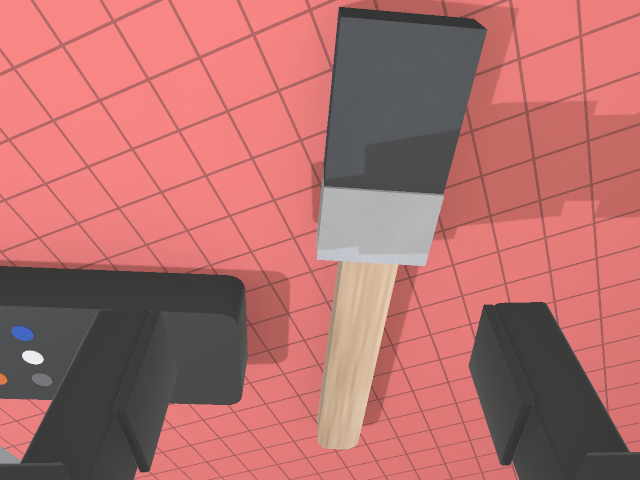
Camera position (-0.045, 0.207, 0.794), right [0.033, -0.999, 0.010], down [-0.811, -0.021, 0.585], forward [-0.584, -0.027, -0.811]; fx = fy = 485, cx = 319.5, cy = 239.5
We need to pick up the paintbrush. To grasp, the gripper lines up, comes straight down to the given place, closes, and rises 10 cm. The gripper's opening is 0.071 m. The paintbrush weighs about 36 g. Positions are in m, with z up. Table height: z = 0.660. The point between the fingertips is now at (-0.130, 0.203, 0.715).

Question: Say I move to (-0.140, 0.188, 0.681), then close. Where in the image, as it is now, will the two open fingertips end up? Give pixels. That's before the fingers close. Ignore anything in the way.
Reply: (251, 279) and (486, 275)

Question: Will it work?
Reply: No

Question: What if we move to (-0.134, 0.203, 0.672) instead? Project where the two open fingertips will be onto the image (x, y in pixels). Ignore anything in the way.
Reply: (205, 246) and (434, 241)

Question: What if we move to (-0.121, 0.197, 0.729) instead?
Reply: (176, 361) and (531, 354)
